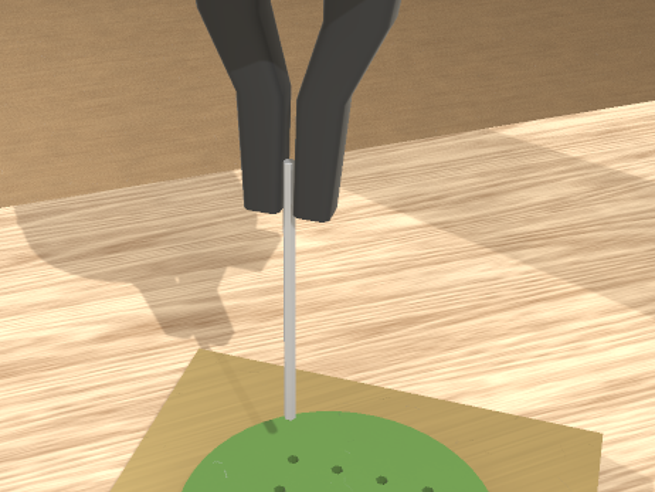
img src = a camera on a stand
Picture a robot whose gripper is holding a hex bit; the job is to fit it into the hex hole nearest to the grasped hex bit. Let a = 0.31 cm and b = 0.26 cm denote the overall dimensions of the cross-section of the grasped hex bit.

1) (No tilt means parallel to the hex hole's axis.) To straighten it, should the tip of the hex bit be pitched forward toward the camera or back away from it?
The tip should be pitched back away from the camera.

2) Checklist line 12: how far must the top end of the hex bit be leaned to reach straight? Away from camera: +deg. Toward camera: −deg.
-3°

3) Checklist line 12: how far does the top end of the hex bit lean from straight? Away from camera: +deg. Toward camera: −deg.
3°

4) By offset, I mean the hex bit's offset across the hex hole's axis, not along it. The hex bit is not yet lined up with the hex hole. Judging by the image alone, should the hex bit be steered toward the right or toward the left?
Toward the right

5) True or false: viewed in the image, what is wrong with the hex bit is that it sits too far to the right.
False
